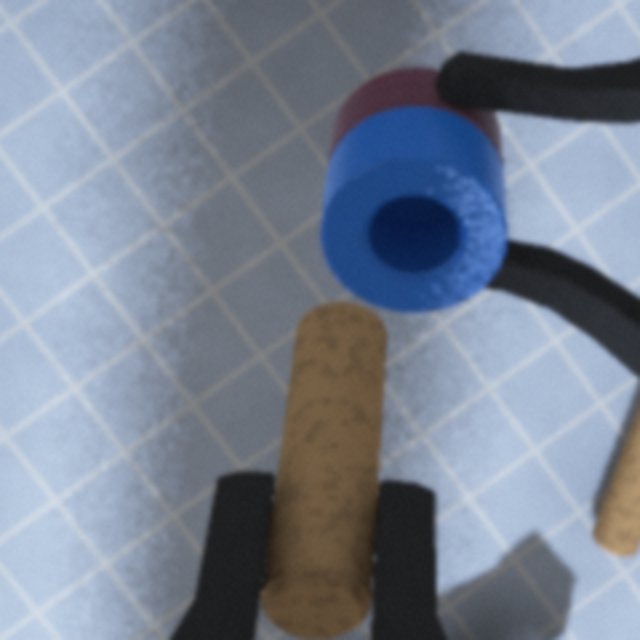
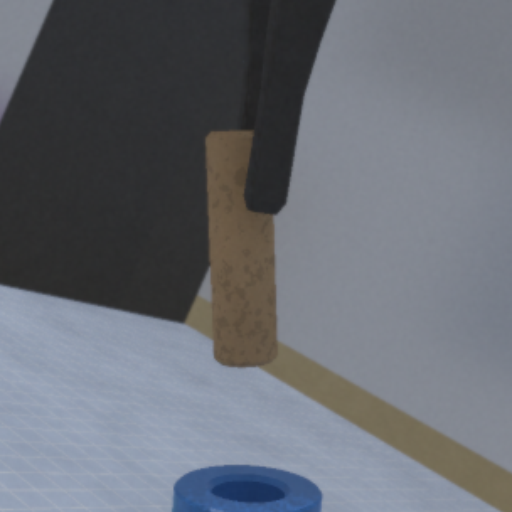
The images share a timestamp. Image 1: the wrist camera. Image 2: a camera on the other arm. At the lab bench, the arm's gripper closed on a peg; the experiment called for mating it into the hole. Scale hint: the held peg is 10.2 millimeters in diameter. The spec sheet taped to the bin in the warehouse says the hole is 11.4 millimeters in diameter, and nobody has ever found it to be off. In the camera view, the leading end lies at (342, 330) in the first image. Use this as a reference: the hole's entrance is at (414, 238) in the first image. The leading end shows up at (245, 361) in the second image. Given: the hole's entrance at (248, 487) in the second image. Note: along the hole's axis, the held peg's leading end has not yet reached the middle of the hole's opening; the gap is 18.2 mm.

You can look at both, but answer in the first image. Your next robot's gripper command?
Swing the peg's tail end 6 degrees toward the camera, pivoting on its leading end. Shift the peg 7.7 mm right. Then slide it straight in.
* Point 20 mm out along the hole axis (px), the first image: (411, 342)
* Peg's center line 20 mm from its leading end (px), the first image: (328, 470)
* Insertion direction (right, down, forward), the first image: [-0.03, -0.42, 0.91]
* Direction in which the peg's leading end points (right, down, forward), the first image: [-0.02, -0.51, 0.86]
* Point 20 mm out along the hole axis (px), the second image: (258, 360)
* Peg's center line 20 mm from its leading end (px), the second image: (241, 237)
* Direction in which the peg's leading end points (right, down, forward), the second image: [0.02, 0.99, 0.13]
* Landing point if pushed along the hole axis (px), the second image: (237, 471)
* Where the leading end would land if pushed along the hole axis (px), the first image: (350, 236)
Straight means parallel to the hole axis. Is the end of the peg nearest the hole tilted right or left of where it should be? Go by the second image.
right
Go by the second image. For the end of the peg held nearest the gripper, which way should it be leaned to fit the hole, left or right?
right
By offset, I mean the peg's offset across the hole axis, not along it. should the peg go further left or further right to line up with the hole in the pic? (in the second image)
further right
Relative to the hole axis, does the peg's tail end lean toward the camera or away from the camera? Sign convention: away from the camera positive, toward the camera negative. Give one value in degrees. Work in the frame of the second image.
-1
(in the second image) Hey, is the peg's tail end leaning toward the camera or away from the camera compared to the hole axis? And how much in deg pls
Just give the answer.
1 degree toward
